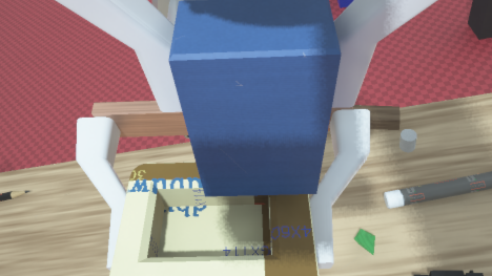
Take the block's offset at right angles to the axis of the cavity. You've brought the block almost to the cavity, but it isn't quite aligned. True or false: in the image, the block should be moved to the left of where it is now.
True
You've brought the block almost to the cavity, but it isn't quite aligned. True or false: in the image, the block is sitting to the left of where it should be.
False
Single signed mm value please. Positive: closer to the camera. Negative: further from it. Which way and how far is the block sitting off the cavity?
-10.2
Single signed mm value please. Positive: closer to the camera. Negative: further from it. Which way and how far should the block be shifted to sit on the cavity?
10.2
